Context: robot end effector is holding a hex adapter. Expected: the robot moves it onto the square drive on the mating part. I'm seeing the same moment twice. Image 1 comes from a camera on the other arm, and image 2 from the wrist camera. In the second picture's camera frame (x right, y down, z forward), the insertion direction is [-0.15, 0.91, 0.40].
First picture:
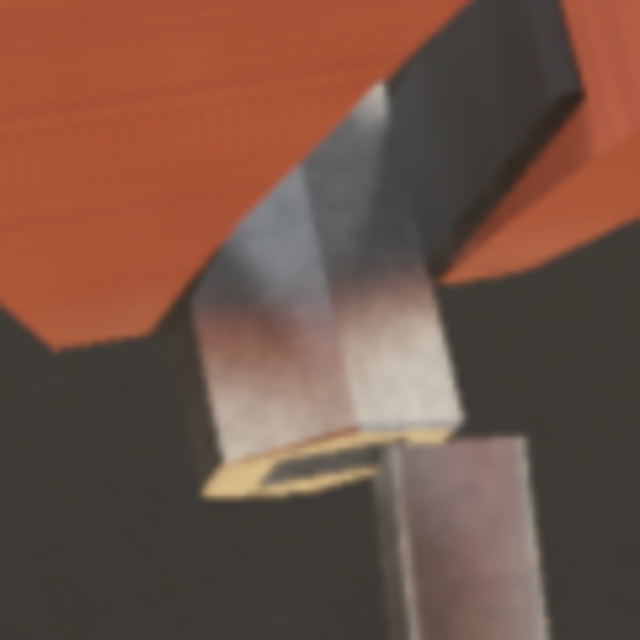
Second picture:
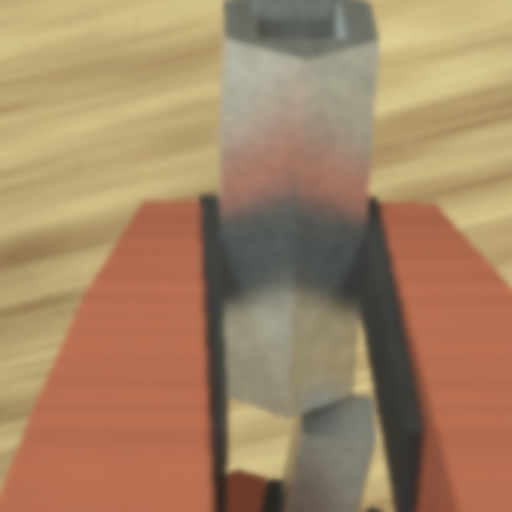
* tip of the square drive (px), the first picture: (447, 456)
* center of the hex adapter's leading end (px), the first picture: (331, 463)
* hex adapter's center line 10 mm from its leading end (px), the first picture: (287, 267)
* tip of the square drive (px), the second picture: (337, 414)
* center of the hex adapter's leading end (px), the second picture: (281, 369)
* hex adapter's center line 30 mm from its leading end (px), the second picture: (297, 61)
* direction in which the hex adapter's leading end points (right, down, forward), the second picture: [-0.02, 0.91, 0.42]
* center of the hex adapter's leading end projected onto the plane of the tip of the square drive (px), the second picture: (279, 378)
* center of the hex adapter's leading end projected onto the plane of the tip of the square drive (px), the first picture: (333, 481)
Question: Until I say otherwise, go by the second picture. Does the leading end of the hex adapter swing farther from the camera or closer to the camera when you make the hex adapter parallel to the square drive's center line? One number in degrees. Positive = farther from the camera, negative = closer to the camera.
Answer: -2
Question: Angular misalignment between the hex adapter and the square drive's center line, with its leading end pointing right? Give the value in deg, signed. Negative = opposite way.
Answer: 7
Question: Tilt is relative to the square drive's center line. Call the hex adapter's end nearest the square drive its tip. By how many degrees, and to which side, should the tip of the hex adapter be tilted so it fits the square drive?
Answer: 7° to the left
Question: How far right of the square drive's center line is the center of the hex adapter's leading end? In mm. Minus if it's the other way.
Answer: -5.4
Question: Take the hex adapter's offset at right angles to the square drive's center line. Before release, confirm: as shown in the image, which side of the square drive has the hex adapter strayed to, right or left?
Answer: Left
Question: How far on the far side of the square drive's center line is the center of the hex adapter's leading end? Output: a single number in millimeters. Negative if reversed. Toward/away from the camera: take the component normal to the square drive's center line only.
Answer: 3.0
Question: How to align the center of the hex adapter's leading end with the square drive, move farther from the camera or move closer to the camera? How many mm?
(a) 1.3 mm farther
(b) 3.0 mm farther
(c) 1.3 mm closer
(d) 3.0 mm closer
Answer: d
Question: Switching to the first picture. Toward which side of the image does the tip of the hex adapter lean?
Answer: Right
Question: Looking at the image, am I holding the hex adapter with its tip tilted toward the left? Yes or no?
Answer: No
